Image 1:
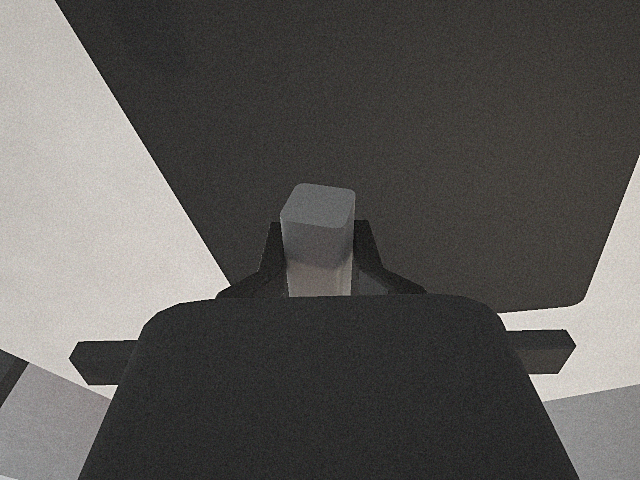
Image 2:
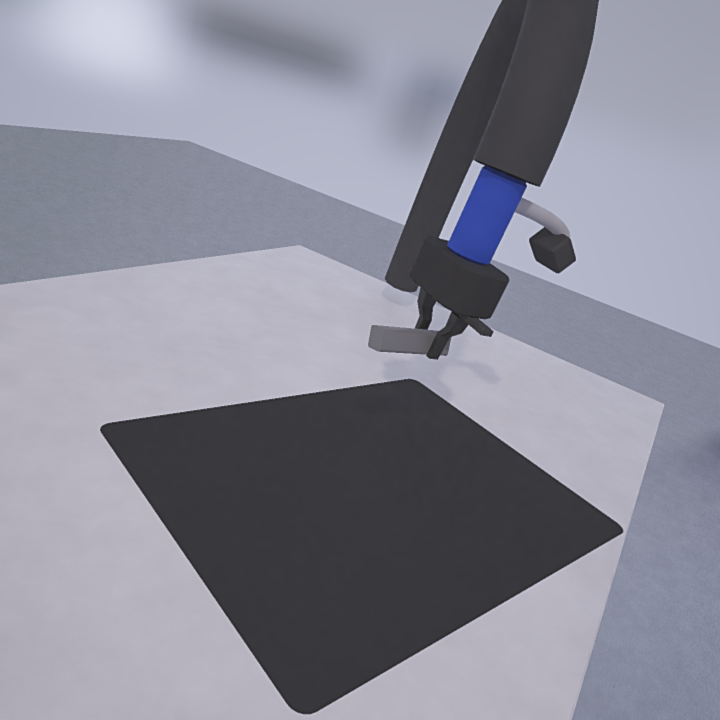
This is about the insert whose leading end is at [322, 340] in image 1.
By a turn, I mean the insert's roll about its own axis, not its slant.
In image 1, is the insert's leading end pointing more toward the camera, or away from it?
away
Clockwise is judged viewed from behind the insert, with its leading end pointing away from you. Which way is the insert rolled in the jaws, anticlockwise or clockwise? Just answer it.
clockwise
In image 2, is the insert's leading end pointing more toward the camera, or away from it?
toward
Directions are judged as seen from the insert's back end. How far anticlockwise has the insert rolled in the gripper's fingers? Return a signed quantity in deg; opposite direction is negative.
-16
